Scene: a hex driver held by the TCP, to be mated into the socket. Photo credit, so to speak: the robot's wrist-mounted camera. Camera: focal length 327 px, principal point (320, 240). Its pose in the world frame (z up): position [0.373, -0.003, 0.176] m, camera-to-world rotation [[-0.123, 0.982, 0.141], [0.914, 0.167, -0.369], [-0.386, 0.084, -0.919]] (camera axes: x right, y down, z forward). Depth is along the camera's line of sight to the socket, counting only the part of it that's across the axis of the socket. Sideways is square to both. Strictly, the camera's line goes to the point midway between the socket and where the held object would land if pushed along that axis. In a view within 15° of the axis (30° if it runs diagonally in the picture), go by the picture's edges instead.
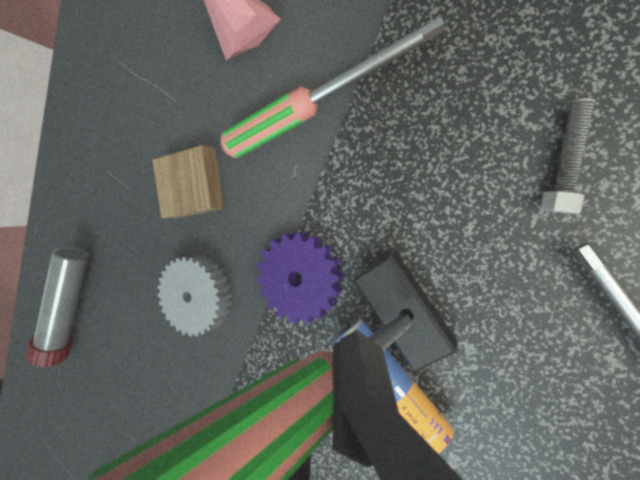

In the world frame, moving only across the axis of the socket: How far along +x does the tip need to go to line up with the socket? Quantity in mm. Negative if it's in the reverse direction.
1
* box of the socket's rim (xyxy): [399, 309, 413, 321]

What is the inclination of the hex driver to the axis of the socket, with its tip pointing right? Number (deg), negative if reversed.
8.6

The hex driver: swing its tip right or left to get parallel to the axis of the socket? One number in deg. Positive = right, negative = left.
-8.6
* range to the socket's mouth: 16.8 cm

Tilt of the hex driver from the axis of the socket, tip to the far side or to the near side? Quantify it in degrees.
far side, 1.3 degrees
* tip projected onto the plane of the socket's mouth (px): (408, 314)
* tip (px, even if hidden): (404, 321)

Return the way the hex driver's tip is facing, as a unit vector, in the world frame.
[0.06, 0.14, -0.99]

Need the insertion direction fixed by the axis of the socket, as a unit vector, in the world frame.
[0.00, 0.00, -1.00]
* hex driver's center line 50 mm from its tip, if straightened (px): (381, 370)
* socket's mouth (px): (406, 315)

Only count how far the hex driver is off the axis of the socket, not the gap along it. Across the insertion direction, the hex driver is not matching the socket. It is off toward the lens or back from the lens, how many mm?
Toward the lens, 1 mm.

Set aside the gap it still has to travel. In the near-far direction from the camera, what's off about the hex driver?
It's too near the camera.

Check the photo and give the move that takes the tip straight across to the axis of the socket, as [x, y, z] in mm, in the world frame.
[0.7, -0.8, 0.0]
